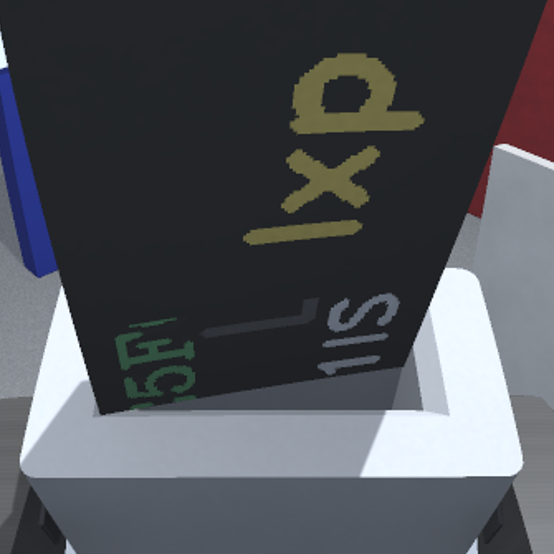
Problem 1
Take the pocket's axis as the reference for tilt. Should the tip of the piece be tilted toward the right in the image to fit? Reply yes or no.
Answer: yes

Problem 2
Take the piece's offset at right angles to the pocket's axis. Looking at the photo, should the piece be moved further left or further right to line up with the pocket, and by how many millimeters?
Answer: Further right, 2.3 mm

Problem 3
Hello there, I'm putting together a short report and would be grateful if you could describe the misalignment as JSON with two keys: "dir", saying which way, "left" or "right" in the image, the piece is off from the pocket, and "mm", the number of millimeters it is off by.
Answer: {"dir": "left", "mm": 2.3}

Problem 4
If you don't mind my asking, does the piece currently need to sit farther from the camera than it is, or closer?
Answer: farther

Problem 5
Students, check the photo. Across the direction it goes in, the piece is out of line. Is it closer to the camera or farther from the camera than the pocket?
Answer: Closer

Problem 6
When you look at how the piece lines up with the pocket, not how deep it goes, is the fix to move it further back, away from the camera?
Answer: Yes

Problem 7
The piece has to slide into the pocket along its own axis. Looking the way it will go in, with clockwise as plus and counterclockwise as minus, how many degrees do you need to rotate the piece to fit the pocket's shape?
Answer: +13.1°

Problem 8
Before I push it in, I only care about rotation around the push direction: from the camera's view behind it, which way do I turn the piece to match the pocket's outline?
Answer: Clockwise

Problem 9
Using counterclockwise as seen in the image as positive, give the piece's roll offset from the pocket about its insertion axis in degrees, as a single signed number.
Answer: 13.1

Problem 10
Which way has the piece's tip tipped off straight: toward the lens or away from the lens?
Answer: Away from the lens, by 4.4°.

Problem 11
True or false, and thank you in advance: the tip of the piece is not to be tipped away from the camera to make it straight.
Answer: True
